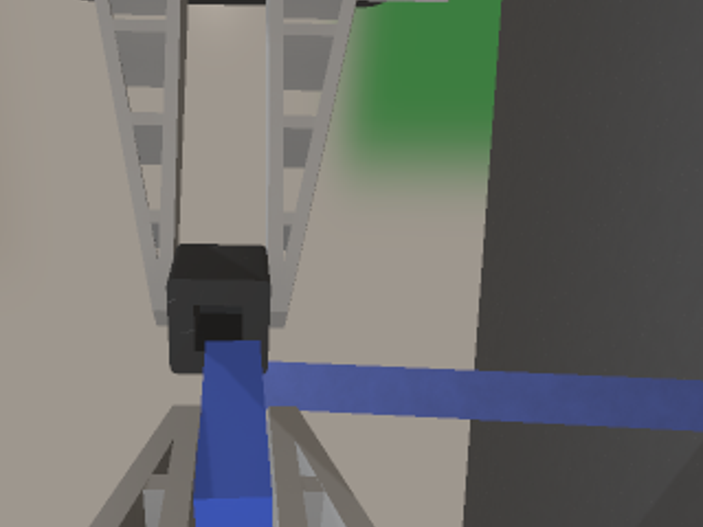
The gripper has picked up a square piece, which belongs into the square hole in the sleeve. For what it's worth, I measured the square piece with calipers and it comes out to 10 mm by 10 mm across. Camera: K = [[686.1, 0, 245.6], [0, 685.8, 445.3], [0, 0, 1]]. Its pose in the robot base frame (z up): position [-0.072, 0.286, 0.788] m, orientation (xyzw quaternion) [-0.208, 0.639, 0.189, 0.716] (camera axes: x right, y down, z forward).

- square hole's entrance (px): [218, 329]
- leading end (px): [233, 365]
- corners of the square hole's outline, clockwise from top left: [193, 305], [243, 306], [243, 352], [194, 351]
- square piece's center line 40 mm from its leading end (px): [234, 490]
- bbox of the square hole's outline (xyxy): [193, 305, 243, 352]
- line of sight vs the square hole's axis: 23°
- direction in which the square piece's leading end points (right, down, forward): [-0.02, -0.54, 0.84]
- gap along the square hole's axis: 17.0 mm
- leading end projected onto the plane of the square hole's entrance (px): [234, 329]
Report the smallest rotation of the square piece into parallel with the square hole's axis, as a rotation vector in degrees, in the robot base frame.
[0, 1, 0]
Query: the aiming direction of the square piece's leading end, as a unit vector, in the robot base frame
[0.99, 0.00, 0.13]
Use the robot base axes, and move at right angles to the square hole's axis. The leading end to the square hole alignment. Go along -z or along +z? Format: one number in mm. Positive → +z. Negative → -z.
3.3
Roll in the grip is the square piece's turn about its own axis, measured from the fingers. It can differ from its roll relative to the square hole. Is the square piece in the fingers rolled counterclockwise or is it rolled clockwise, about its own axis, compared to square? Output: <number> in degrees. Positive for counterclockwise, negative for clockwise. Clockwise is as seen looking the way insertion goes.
3
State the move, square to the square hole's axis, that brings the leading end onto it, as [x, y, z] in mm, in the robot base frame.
[-0.4, -0.2, 3.3]
